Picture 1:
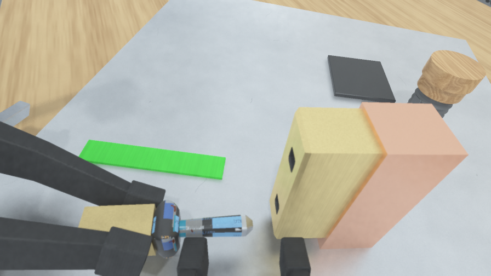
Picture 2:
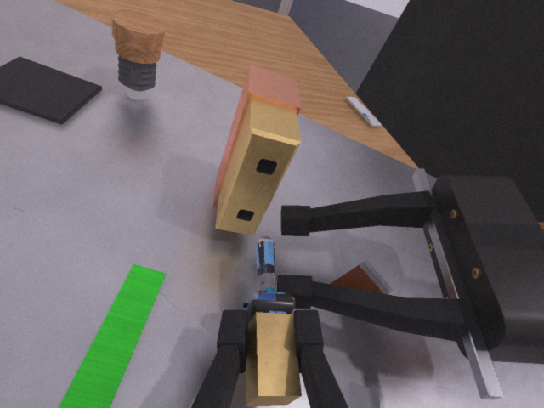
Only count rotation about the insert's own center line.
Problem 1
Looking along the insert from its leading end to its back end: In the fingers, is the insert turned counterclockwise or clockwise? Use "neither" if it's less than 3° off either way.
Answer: counterclockwise
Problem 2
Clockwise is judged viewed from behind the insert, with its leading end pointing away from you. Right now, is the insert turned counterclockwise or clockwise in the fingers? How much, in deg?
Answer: clockwise, 17°
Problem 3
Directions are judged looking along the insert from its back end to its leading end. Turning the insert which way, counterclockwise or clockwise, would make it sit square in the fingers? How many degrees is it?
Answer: counterclockwise, 17°
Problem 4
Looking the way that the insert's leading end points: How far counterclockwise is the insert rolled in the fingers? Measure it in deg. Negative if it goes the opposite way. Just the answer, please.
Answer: -17
